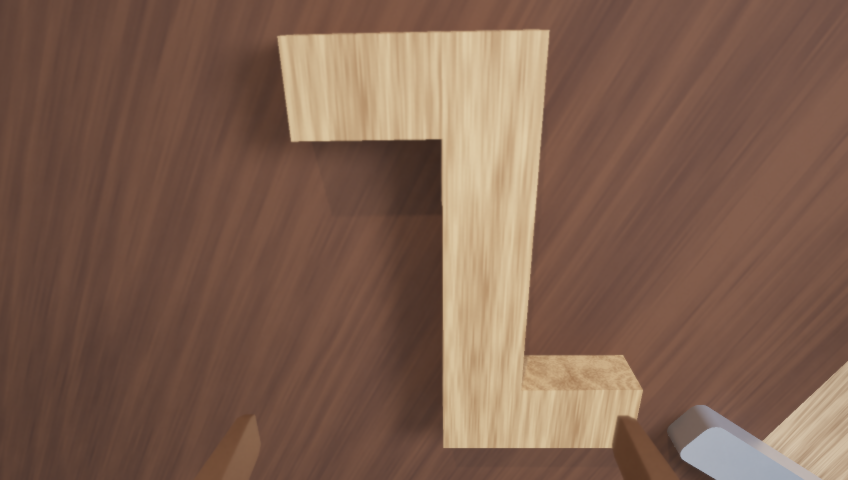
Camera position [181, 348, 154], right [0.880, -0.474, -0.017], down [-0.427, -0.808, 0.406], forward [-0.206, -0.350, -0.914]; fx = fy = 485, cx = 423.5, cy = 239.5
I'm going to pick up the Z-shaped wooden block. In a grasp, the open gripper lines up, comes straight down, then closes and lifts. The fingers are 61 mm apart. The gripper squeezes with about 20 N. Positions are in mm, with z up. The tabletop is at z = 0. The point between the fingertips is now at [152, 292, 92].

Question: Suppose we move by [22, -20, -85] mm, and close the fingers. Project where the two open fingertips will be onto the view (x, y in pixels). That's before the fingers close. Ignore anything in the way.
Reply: [428, 254] and [610, 253]

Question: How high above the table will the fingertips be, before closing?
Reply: 7 mm

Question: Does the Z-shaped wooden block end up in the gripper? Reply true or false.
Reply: true

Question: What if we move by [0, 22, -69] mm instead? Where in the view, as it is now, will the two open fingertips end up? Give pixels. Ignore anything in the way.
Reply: [291, 194] and [505, 193]
